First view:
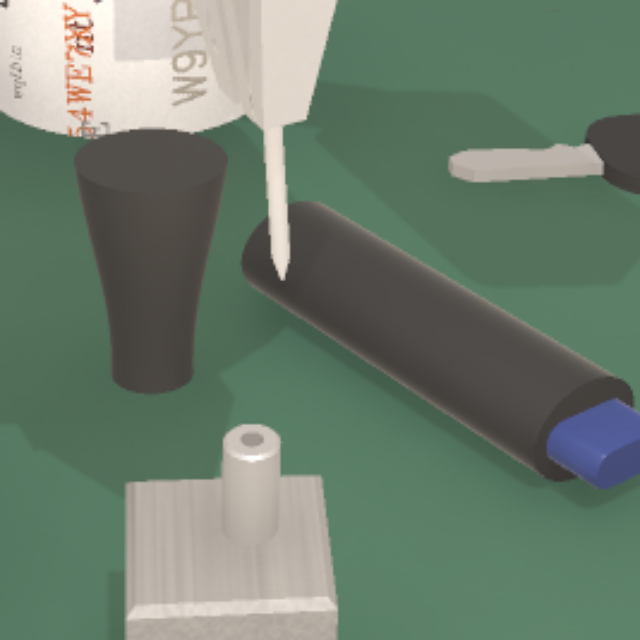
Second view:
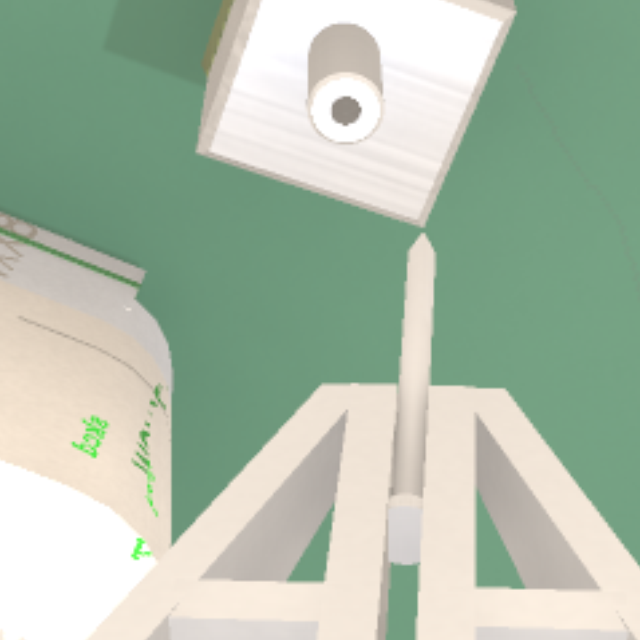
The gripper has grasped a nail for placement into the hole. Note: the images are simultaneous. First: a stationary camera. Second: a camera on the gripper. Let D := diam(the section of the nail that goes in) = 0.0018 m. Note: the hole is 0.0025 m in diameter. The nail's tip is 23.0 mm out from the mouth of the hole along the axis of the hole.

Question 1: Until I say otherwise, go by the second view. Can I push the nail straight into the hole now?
No. Tilt the nail's rear end 5 deg right and 3 deg to the near side, pivoting on its leading end. Move the nail 5 mm left. Then slide it straight in.
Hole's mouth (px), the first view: [251, 439]
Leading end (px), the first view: [282, 279]
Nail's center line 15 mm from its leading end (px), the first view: [273, 143]
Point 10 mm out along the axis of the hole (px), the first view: [253, 361]
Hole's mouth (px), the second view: [345, 110]
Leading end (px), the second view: [423, 234]
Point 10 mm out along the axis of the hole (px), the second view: [347, 163]
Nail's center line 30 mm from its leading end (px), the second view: [406, 517]
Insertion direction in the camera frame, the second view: [-0.04, -0.53, 0.85]
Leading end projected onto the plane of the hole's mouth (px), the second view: [408, 102]
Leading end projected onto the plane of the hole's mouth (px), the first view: [276, 465]
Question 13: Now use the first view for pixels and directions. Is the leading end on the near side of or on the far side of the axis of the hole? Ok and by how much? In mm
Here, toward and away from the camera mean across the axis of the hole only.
Near side, 4 mm
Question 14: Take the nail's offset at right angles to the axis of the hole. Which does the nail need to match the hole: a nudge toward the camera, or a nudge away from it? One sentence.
It needs a nudge away from the camera.
